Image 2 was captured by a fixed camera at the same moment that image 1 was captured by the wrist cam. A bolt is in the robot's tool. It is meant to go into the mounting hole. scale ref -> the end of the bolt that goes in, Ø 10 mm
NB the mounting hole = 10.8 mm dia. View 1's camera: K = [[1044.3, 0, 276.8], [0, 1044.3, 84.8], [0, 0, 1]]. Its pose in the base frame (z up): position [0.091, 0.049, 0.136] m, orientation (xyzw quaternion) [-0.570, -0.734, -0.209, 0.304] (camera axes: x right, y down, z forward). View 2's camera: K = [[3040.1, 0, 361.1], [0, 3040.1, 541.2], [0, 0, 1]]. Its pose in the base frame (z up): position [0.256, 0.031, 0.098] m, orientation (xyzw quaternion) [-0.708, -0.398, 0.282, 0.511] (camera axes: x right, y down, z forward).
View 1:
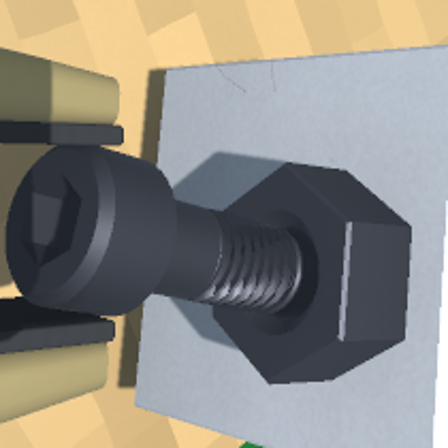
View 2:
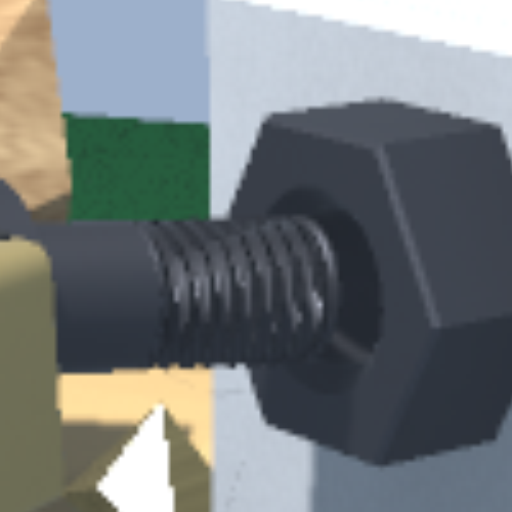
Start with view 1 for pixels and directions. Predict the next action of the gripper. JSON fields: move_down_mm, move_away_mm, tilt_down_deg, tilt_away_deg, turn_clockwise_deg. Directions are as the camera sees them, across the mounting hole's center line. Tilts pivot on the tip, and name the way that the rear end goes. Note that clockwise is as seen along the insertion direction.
{"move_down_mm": 0.1, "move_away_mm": 0.2, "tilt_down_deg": 7, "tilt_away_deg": 6, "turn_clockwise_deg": 0}
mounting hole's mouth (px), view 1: (275, 271)
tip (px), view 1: (271, 270)
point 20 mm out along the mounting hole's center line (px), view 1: (131, 266)
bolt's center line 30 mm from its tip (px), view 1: (60, 222)
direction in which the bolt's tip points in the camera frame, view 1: [0.64, 0.28, 0.71]
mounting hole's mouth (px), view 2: (317, 290)
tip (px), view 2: (306, 289)
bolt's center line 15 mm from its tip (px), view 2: (103, 296)
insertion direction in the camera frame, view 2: [0.78, -0.19, 0.59]
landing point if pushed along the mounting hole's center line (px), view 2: (316, 287)
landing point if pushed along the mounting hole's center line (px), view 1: (276, 271)

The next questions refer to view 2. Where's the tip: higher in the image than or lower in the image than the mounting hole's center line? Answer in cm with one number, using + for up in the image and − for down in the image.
+0.02
